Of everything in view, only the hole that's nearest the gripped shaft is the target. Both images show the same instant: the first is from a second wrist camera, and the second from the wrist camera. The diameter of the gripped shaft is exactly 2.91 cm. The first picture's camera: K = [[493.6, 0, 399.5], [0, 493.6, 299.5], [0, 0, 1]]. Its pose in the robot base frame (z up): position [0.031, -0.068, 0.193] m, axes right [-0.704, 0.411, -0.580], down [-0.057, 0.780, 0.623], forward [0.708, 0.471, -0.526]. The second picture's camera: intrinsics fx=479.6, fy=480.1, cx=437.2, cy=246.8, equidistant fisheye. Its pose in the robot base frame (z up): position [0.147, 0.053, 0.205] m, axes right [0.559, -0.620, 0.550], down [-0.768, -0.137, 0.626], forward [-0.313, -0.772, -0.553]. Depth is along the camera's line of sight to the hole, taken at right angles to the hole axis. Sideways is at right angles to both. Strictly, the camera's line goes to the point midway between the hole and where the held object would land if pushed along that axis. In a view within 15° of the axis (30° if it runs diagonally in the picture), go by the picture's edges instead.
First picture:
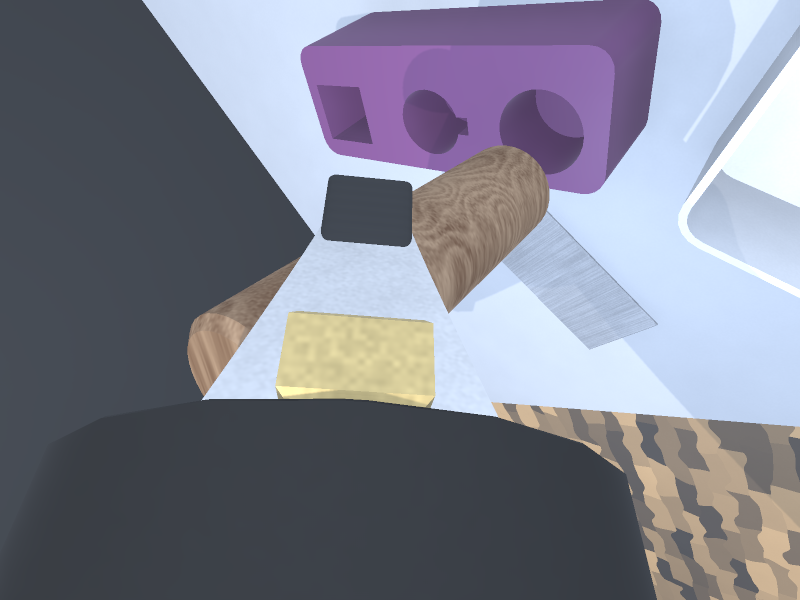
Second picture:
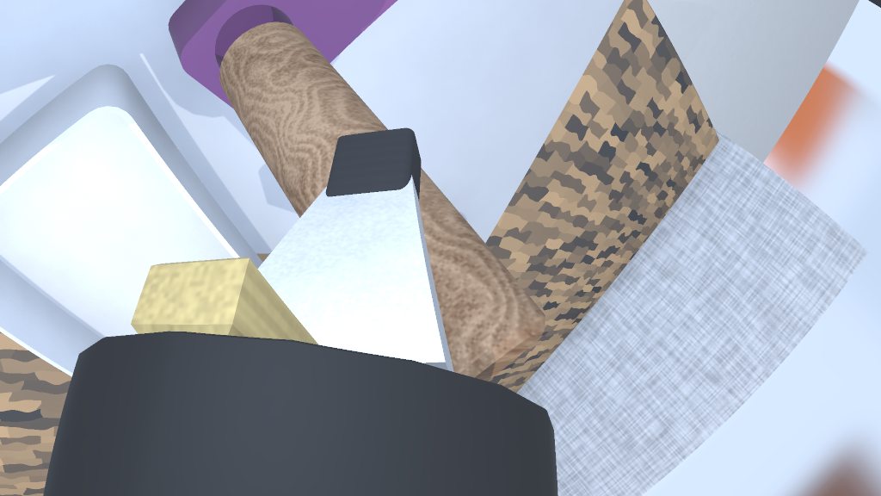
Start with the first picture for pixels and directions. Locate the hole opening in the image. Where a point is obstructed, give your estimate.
(539, 134)
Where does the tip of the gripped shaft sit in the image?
(506, 190)
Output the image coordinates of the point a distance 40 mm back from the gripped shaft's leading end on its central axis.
(444, 238)
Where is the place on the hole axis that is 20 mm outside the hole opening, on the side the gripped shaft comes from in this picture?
(512, 162)
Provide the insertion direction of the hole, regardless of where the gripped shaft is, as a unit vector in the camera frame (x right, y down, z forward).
[0.58, -0.62, 0.53]
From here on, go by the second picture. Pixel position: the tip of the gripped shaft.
(263, 61)
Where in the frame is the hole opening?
(256, 45)
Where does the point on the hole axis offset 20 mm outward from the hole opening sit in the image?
(272, 64)
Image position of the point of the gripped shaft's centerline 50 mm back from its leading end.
(341, 169)
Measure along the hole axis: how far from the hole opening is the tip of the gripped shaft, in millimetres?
26.5 mm
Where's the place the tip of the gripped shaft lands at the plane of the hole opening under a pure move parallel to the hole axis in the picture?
(242, 36)
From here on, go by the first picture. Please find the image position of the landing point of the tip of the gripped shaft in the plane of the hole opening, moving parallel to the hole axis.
(542, 151)
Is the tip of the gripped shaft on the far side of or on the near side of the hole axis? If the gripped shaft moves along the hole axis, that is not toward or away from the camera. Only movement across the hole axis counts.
Far side
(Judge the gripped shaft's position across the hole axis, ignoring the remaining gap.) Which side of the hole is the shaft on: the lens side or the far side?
the far side
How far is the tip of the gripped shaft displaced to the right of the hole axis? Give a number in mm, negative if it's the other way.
4.7
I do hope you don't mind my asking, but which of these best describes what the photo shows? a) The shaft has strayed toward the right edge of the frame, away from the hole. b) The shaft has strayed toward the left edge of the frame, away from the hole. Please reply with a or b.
a
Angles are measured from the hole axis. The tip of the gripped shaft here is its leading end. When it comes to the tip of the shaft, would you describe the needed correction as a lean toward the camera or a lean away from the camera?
Toward
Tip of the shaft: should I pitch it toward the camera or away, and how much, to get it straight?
Toward, 12°
